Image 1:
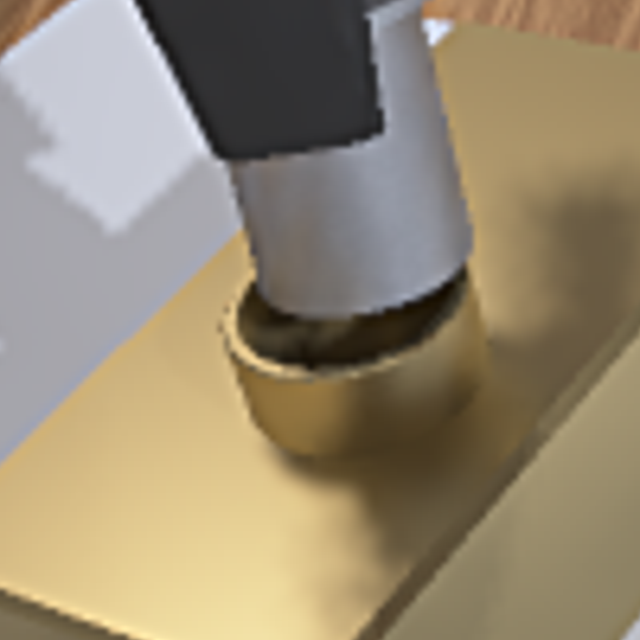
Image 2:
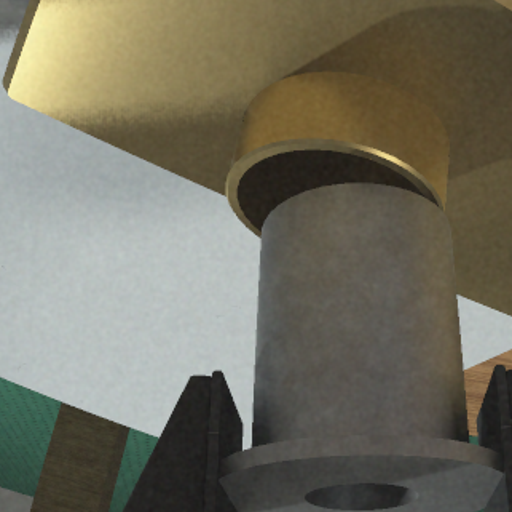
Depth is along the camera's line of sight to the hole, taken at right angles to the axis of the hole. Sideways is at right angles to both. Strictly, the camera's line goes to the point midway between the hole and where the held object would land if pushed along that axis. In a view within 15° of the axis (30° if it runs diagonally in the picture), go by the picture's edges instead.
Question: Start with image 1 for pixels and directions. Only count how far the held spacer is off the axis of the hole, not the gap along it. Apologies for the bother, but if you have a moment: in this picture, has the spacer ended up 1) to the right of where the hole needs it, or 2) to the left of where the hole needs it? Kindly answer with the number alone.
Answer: 1
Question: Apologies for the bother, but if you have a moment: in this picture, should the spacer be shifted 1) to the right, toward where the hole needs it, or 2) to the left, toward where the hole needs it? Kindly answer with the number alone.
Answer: 2
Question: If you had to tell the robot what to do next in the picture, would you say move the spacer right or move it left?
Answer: I'd say move it left.
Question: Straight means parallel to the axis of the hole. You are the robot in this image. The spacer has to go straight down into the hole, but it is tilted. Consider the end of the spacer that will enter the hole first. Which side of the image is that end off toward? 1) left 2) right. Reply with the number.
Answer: 1
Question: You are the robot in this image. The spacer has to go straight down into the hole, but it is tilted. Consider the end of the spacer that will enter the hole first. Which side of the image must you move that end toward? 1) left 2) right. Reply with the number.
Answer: 2
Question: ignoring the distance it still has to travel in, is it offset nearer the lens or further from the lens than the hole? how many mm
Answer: further from the lens, 2.4 mm
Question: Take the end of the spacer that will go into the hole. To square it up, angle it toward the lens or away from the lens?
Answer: Away from the lens
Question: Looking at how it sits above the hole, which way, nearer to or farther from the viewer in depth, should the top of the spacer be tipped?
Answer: Toward the viewer
